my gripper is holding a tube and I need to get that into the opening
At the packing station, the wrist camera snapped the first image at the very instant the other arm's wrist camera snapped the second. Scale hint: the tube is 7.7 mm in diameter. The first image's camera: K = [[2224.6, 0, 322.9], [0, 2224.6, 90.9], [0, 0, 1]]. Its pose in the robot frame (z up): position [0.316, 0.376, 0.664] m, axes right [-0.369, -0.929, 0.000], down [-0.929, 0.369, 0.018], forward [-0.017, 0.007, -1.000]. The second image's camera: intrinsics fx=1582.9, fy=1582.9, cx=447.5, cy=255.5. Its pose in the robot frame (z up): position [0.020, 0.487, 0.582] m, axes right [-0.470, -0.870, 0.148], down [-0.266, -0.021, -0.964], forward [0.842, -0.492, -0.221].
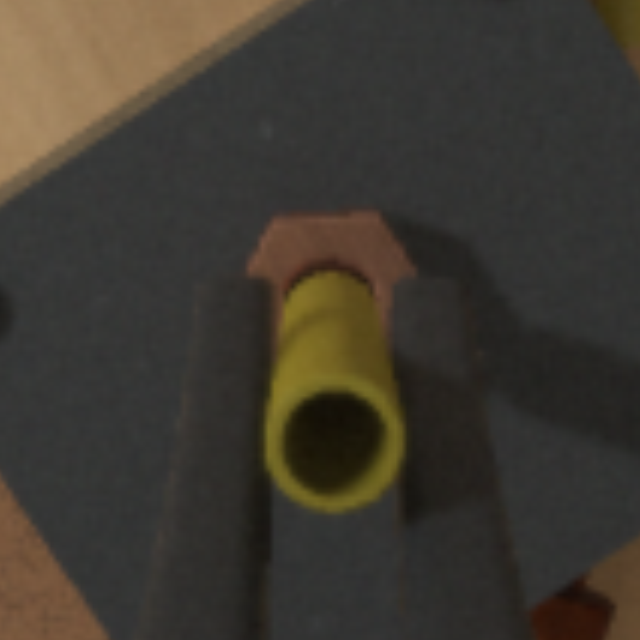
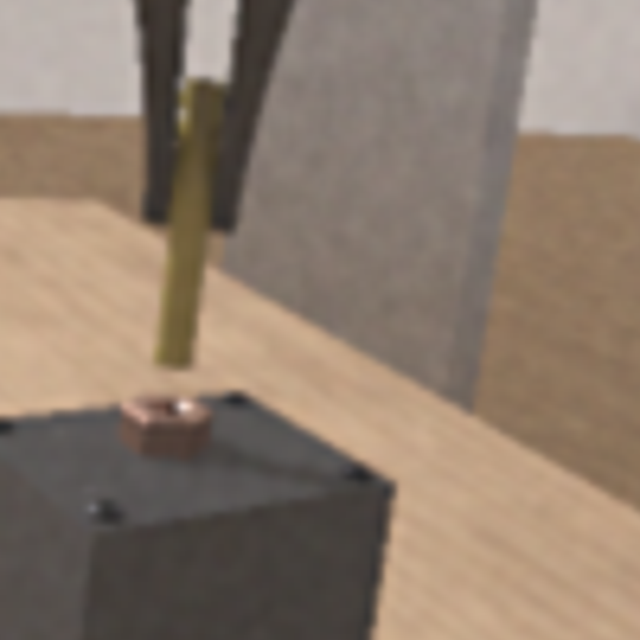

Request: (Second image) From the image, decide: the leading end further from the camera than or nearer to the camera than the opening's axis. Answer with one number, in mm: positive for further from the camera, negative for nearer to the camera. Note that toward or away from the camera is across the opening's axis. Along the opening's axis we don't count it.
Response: 0
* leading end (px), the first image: (331, 321)
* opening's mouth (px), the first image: (330, 308)
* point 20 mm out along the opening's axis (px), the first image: (331, 339)
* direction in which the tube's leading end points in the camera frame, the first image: [0.00, -0.02, 1.00]
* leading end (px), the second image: (173, 363)
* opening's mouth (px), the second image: (168, 406)
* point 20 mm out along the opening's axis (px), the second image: (179, 307)
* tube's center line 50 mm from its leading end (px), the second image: (203, 107)
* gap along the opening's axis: 9 mm
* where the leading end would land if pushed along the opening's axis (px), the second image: (168, 406)
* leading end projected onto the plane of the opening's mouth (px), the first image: (331, 308)
